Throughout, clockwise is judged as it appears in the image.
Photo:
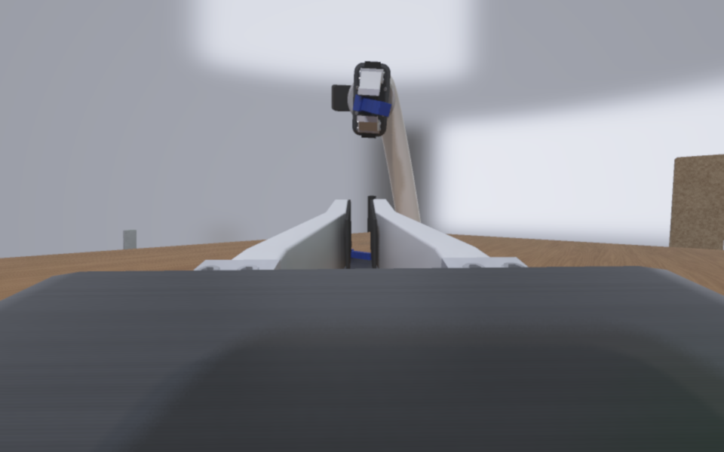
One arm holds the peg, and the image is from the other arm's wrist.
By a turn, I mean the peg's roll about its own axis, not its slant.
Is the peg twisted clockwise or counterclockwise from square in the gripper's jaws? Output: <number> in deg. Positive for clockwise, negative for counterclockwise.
11

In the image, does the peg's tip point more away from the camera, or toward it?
Toward
